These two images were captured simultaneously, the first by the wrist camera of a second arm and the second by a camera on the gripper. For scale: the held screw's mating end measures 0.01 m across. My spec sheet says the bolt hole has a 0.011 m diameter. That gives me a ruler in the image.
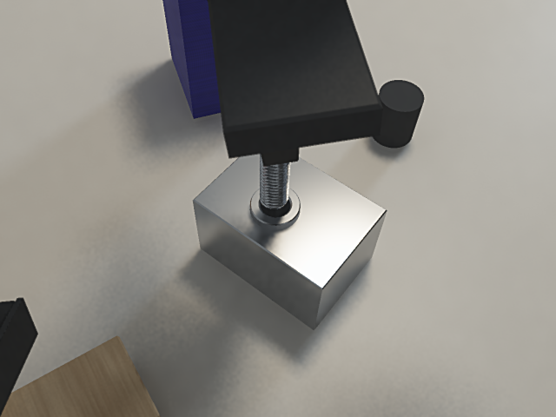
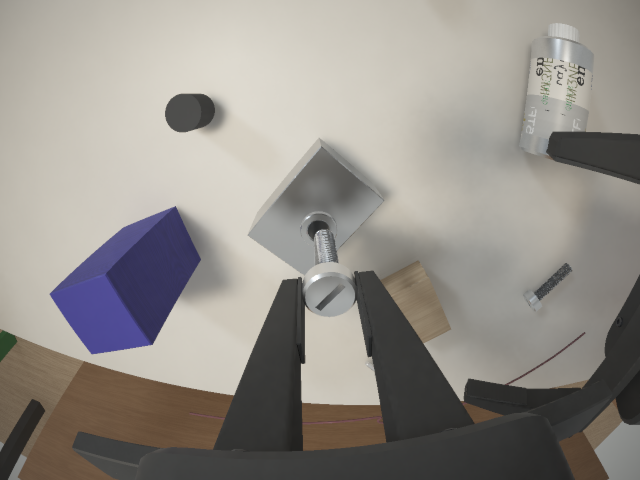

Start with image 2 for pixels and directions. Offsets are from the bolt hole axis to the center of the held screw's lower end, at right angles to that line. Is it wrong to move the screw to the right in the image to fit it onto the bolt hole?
Yes
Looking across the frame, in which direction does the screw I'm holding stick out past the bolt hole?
To the right.
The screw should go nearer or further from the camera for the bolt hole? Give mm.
Nearer, 1.0 mm.
